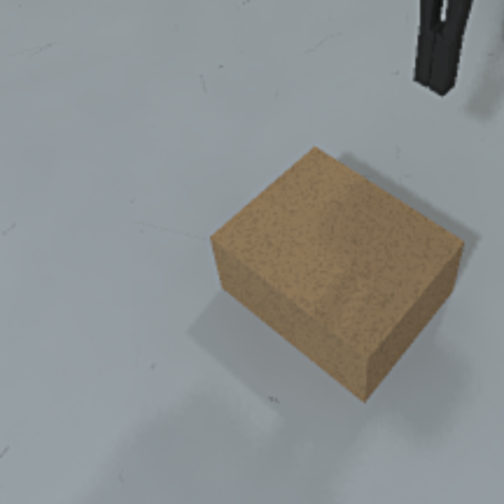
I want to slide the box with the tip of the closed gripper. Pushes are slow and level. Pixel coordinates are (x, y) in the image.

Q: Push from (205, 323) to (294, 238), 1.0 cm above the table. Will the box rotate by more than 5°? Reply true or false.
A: true
